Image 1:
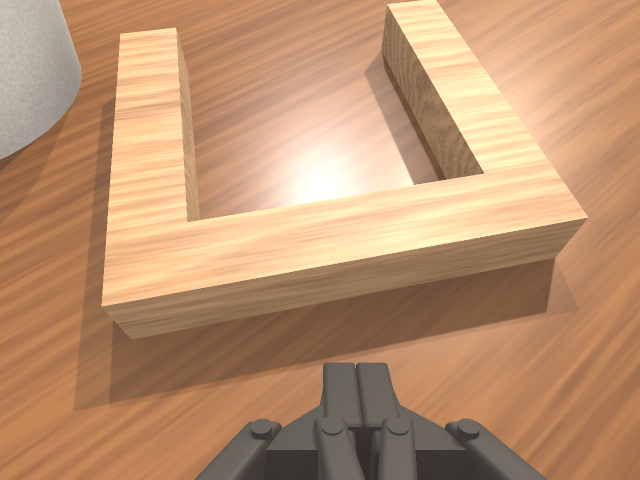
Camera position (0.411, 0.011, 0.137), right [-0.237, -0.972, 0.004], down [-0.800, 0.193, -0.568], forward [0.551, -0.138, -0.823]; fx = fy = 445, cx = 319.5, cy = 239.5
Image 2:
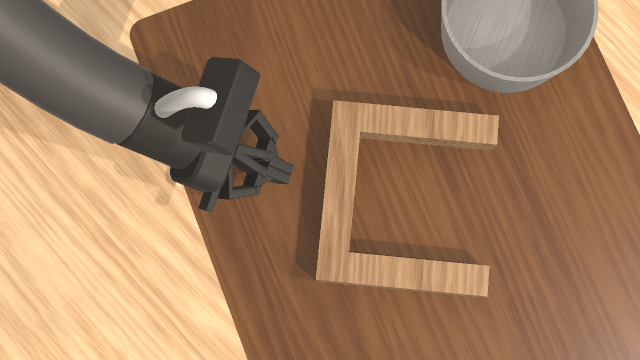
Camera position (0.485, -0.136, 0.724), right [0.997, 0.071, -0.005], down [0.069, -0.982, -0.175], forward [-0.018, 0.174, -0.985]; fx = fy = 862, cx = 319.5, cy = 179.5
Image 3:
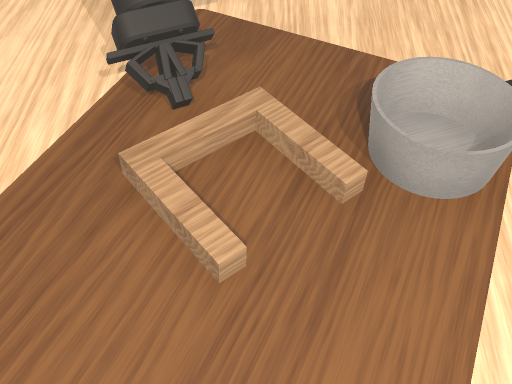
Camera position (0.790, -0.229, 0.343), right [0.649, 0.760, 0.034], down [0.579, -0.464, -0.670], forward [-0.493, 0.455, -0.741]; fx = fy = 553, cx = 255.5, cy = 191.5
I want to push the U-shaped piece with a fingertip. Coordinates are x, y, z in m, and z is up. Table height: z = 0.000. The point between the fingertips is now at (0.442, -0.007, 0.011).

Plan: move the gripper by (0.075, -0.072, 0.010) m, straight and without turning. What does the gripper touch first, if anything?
The U-shaped piece

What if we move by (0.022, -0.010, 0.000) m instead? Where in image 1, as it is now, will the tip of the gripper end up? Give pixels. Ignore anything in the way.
(366, 317)

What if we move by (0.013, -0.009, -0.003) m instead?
(368, 348)

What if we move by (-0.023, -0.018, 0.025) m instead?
(474, 449)
